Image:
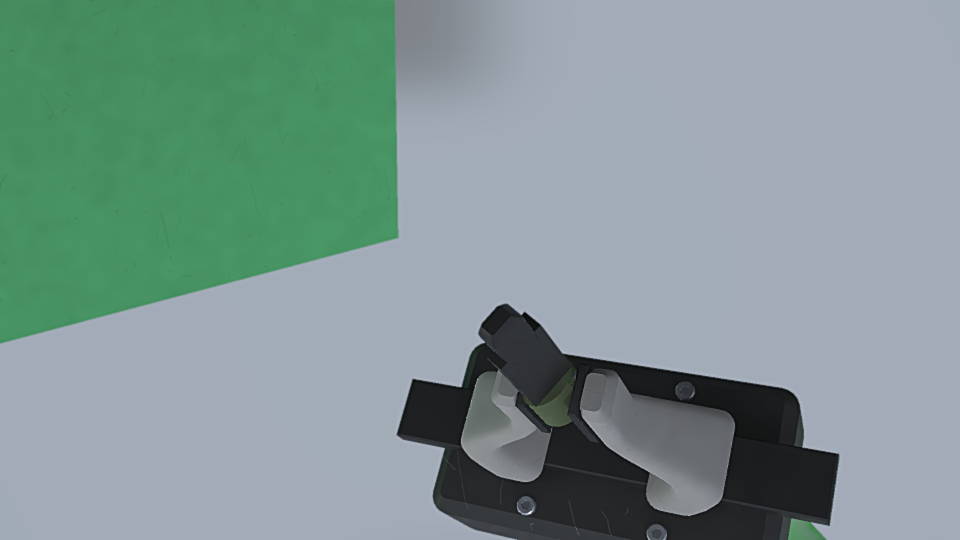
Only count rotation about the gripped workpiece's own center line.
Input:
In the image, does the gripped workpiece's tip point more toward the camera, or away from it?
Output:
toward
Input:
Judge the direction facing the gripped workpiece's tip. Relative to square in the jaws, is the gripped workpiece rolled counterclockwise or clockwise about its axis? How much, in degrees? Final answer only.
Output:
clockwise, 29 degrees
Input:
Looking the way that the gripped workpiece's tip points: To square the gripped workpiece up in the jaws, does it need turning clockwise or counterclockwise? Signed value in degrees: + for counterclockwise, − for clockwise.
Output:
-29
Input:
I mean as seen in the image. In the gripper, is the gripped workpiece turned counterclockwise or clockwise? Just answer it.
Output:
clockwise
